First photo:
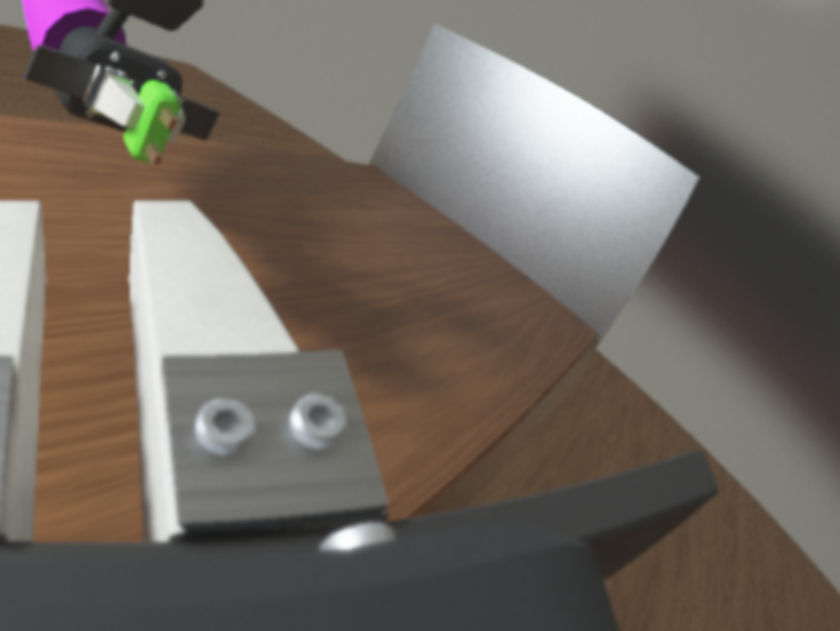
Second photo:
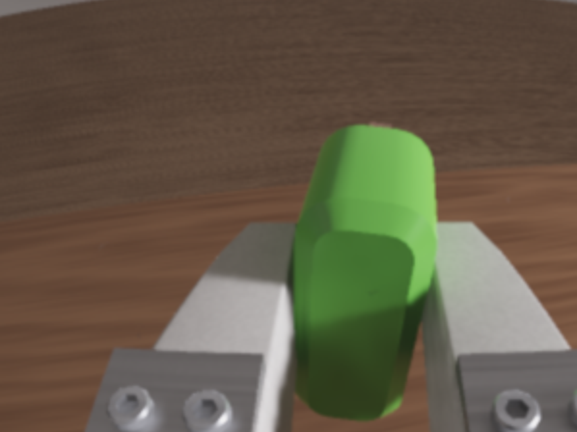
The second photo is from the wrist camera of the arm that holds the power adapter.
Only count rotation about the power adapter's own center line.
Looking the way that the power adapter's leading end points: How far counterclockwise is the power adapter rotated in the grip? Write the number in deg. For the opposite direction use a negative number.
-5.2
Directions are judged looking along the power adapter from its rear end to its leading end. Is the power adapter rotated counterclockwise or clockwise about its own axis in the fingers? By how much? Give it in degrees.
clockwise, 5.2 degrees
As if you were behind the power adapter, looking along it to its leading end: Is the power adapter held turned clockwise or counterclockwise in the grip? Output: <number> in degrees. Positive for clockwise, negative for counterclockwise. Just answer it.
5.2
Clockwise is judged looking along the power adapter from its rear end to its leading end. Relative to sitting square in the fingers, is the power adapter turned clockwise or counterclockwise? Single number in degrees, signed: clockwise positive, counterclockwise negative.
5.2
